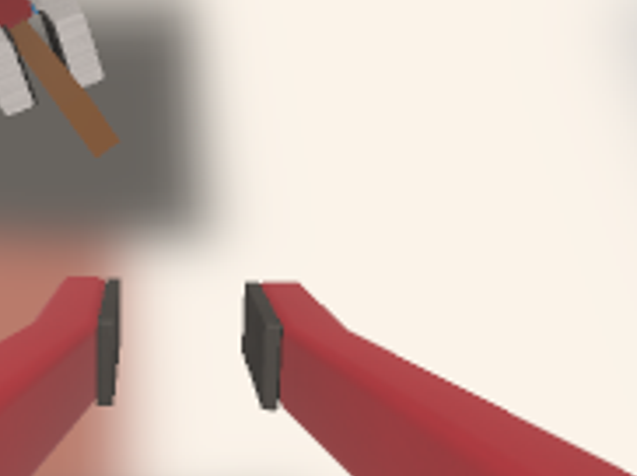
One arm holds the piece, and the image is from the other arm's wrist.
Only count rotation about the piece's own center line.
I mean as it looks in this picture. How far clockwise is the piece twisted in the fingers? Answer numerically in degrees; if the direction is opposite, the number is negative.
-15.4

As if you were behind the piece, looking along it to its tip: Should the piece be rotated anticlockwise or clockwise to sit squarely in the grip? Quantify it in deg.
15.4 deg anticlockwise

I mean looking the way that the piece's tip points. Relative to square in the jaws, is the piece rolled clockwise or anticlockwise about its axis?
Clockwise
